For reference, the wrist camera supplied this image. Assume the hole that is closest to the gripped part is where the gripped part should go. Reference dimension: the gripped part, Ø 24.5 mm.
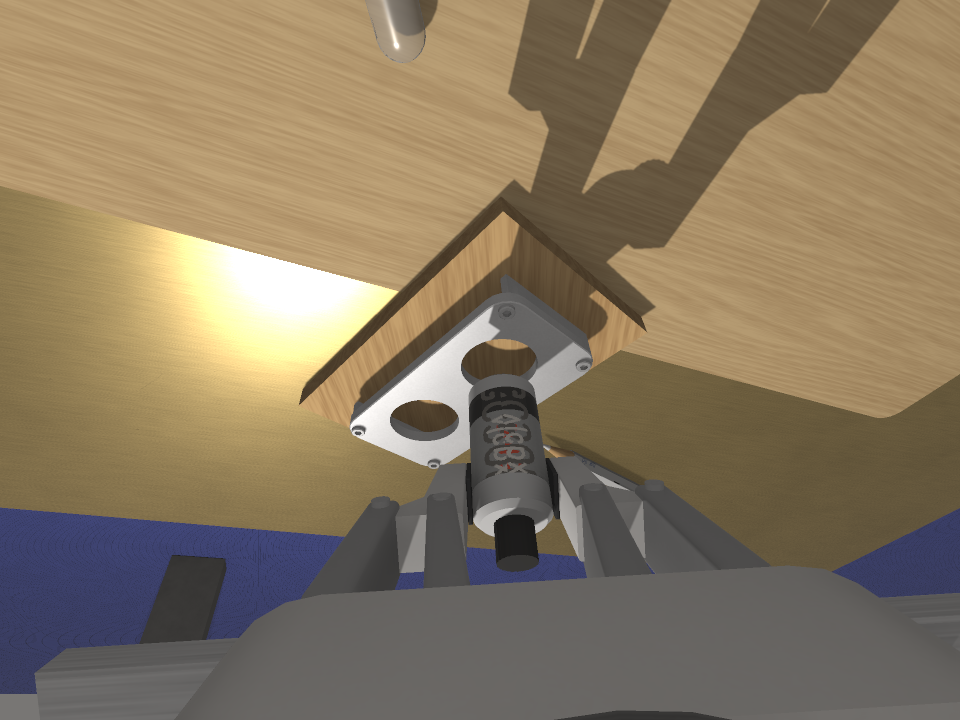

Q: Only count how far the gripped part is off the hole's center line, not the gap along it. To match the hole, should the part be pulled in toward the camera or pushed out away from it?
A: Pulled in
